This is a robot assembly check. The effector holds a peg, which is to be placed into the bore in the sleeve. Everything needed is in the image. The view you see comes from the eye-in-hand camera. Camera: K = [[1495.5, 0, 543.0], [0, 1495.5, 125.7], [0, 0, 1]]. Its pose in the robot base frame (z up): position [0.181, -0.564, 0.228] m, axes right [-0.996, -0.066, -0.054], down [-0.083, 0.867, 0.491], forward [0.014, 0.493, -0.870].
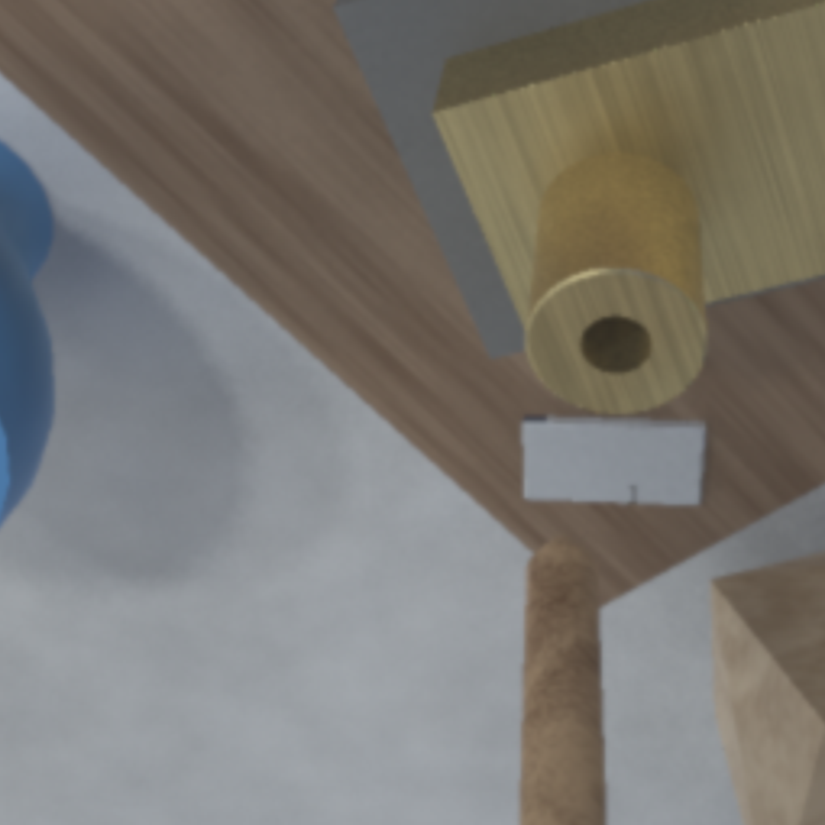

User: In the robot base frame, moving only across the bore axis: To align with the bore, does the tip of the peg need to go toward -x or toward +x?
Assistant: -x

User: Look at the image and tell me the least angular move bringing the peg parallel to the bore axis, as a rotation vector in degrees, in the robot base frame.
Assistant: [-4, 2, 0]

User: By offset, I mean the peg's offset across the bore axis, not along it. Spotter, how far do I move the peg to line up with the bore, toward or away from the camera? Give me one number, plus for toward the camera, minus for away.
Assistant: +20 mm

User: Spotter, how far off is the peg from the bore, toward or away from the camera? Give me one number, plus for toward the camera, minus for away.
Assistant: -20 mm

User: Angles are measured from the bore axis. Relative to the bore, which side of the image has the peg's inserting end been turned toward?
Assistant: Left

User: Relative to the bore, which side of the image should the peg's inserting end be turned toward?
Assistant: Right

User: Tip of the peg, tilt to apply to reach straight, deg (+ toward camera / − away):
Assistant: 4°

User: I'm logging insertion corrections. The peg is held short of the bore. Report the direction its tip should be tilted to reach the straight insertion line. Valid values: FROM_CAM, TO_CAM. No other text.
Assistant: TO_CAM

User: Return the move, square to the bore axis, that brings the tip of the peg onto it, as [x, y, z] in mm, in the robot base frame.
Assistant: [-4.5, -19.9, 0.0]

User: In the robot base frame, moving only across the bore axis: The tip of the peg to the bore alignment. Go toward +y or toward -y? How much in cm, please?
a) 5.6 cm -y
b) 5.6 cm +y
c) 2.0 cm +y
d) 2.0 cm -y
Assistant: d

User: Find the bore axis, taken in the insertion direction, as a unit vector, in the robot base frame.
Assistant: [0.00, 0.00, -1.00]
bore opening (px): [616, 345]
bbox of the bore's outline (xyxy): [580, 316, 652, 373]
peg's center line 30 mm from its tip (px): [562, 746]
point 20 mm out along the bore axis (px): [613, 460]
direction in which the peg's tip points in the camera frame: [0.01, -0.43, 0.90]
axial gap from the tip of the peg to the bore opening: 1.3 cm
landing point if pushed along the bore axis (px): [566, 468]
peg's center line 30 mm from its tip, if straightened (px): [549, 761]
